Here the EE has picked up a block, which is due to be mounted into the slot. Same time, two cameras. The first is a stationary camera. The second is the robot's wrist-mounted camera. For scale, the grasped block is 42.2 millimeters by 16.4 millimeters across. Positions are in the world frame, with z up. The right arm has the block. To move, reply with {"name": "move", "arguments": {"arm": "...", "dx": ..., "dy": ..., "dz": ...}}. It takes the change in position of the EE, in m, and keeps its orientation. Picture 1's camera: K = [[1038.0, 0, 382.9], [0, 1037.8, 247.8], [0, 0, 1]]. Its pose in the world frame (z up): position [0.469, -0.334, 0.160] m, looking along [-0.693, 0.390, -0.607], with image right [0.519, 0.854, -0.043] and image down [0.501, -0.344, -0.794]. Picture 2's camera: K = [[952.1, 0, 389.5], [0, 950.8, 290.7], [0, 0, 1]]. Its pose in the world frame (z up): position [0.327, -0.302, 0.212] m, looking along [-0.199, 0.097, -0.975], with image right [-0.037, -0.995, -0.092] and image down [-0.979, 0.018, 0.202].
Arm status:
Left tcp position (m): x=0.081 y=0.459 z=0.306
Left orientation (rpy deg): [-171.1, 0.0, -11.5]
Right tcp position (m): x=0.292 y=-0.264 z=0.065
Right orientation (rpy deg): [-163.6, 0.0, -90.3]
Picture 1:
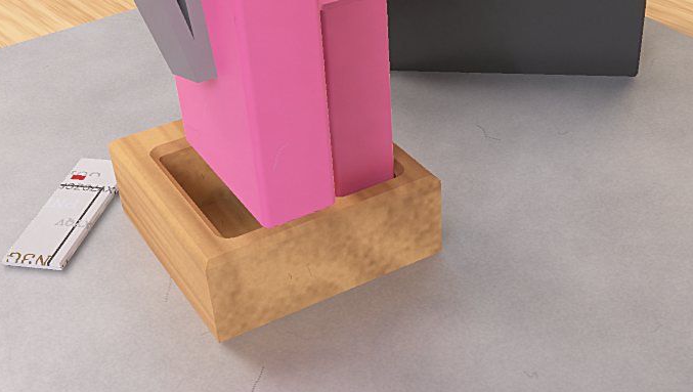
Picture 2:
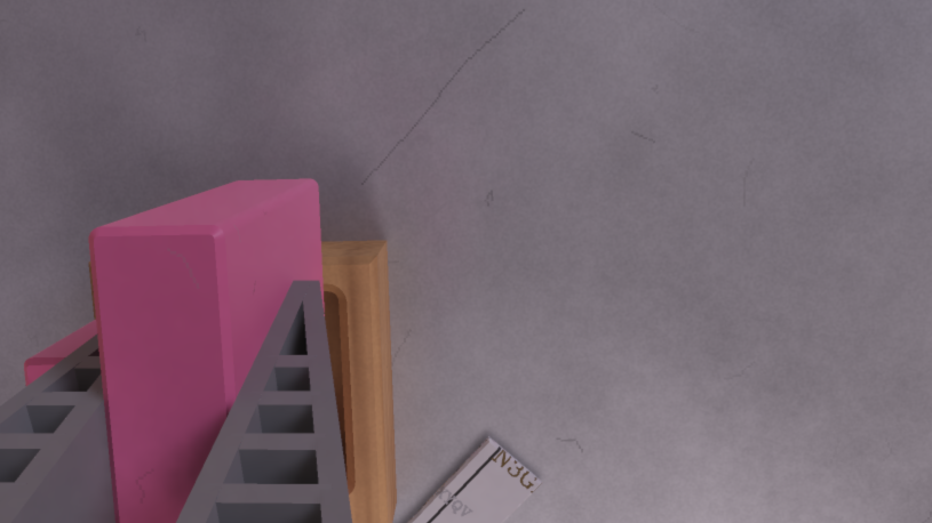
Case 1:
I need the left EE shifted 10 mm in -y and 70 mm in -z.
{"name": "move", "arguments": {"arm": "left", "dx": 0.000, "dy": -0.010, "dz": -0.070}}
